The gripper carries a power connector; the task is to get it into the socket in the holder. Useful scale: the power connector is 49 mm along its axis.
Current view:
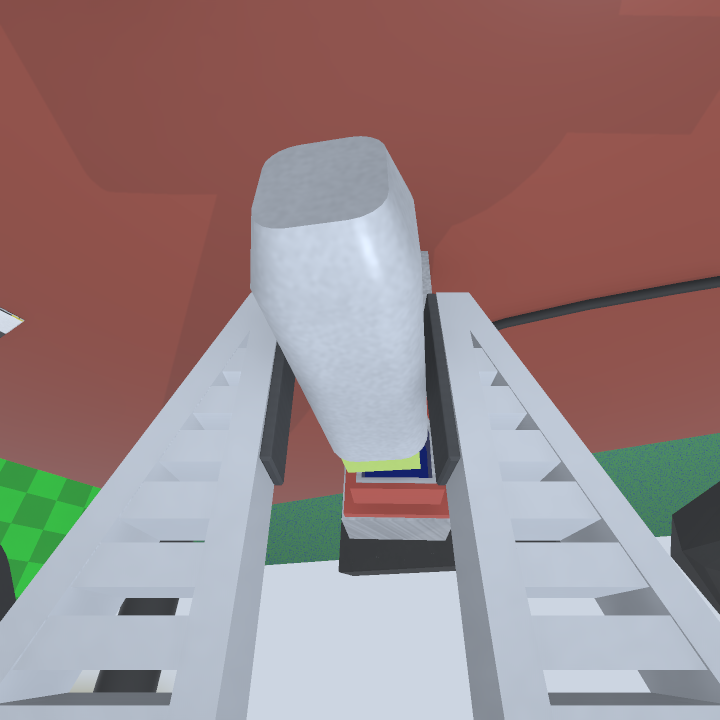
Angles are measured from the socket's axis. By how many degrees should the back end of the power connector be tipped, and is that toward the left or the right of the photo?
4°, toward the right.
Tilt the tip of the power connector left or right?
Left
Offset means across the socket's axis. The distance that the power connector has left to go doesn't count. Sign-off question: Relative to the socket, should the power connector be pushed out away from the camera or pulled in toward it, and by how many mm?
Out away from the camera, 1 mm
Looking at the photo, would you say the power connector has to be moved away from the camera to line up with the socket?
Yes
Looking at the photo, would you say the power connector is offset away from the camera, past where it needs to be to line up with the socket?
No
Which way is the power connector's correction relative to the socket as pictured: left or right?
Right
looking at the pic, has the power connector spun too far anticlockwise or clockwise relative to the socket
anticlockwise
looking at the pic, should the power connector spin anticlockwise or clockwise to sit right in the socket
clockwise
